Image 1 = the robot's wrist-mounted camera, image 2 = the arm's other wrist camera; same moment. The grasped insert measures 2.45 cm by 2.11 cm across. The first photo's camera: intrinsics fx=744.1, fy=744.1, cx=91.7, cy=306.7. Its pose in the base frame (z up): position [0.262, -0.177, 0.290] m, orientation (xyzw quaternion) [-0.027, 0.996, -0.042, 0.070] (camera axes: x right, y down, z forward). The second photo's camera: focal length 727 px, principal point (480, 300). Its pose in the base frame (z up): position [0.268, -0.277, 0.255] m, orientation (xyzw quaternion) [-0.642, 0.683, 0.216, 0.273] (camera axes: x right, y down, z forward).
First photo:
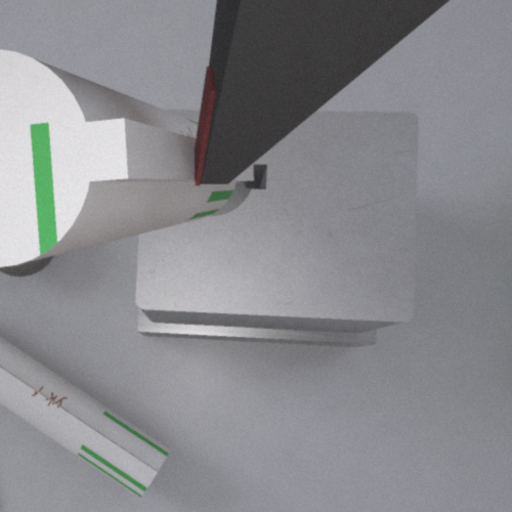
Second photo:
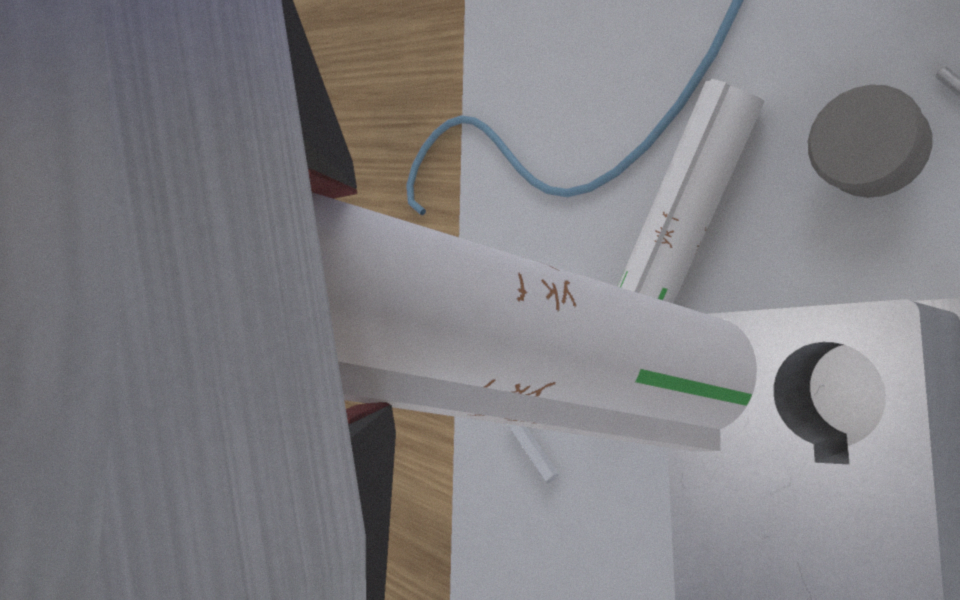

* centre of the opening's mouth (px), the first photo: (212, 175)
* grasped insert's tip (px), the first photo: (189, 172)
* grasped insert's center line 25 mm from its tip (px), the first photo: (163, 171)
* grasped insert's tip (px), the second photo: (706, 374)
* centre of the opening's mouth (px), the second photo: (826, 394)
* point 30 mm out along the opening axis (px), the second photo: (779, 401)
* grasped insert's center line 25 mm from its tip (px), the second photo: (608, 350)
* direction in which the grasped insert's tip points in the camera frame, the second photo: [0.81, 0.21, 0.54]
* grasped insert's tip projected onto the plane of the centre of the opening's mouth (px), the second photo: (778, 370)
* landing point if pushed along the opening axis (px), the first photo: (190, 210)
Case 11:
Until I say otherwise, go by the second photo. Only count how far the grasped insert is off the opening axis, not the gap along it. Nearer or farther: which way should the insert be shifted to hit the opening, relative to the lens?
Nearer
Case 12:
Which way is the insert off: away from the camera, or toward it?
away
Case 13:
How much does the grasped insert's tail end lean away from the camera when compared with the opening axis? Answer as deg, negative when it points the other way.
14
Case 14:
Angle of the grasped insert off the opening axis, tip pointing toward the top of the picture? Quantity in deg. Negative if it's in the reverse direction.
-12
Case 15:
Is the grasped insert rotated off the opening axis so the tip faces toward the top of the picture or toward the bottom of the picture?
down
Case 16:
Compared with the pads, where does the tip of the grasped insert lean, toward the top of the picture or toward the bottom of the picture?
down
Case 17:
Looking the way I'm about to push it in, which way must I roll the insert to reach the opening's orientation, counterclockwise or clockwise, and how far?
Clockwise, 4°.
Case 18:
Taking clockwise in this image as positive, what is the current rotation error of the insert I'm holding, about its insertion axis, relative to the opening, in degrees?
-4°
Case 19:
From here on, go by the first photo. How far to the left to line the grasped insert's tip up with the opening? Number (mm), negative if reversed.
-5.9
